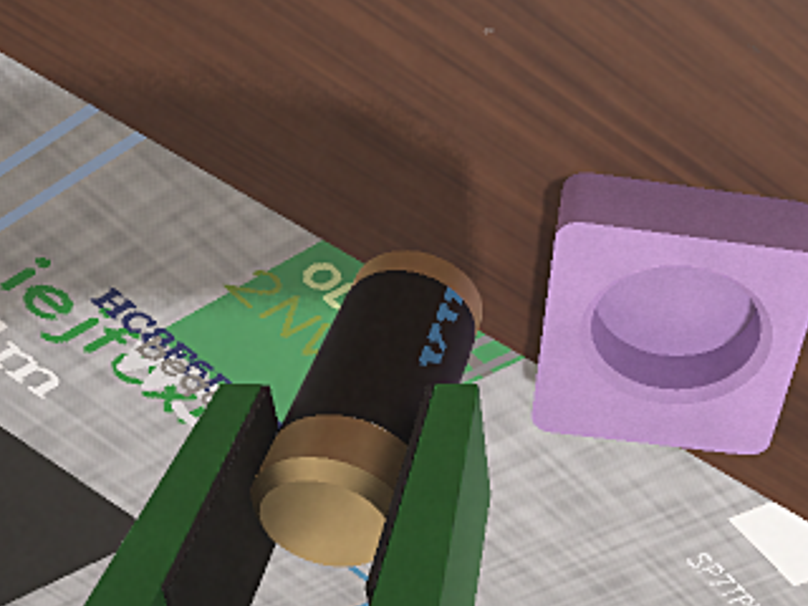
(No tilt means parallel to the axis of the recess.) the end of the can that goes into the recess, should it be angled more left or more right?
left

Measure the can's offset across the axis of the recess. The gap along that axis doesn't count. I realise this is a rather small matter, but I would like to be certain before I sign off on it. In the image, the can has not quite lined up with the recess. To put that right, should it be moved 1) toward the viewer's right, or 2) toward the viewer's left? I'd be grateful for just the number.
1

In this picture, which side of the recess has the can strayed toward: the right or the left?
It has strayed toward the left.

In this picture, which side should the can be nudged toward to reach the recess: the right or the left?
It should be nudged toward the right.

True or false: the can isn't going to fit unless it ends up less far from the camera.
False

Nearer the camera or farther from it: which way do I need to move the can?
Farther from it.
